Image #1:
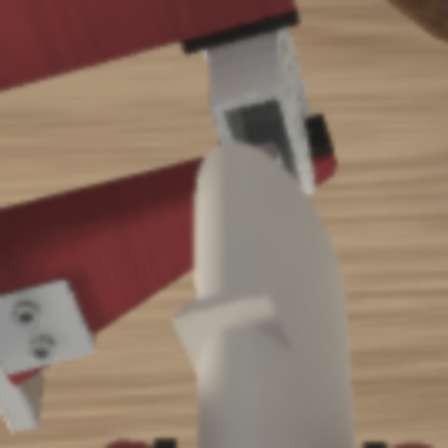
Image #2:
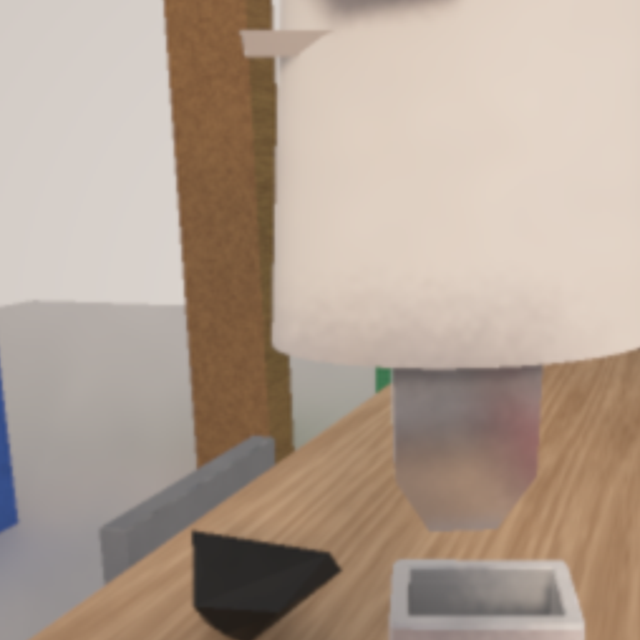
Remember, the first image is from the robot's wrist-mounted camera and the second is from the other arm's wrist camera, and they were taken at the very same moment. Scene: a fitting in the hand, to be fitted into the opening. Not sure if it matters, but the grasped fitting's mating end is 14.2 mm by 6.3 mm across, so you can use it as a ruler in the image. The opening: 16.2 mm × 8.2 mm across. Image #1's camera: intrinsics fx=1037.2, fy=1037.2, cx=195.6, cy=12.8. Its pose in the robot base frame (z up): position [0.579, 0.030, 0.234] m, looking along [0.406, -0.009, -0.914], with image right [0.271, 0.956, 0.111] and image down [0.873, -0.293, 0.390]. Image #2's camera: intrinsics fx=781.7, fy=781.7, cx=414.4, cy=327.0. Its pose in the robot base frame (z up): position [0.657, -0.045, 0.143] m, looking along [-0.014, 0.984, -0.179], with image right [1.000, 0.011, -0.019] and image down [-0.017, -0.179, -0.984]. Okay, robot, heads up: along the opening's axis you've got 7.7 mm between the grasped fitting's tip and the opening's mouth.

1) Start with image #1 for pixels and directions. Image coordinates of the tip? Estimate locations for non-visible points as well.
[269, 164]
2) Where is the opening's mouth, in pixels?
[264, 149]
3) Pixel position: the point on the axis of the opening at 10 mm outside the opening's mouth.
[268, 188]
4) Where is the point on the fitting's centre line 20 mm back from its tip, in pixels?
[272, 256]
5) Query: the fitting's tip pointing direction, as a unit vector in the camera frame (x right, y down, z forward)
[0.04, -0.45, 0.89]
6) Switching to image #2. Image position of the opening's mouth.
[483, 589]
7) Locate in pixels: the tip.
[461, 522]
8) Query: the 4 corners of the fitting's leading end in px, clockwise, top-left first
[427, 515], [492, 512], [497, 529], [429, 531]
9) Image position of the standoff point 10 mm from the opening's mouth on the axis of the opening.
[485, 507]
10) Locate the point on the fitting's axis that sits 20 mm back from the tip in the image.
[464, 346]
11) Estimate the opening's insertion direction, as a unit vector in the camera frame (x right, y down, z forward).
[0.00, 0.96, 0.29]
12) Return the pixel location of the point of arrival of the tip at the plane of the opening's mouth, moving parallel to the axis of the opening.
[460, 584]
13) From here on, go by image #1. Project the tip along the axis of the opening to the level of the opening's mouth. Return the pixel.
[265, 135]
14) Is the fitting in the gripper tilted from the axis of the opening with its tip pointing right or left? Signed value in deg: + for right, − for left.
3
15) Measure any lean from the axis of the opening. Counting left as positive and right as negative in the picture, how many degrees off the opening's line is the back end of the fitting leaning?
3°
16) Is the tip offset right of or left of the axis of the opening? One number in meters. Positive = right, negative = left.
0.001
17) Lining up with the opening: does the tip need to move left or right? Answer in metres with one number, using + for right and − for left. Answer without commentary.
-0.001
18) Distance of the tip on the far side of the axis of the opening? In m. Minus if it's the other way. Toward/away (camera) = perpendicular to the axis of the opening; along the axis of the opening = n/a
-0.003
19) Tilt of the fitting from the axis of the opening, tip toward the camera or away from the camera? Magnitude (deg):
0°
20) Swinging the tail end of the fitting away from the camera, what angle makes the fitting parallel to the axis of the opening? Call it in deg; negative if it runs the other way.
0
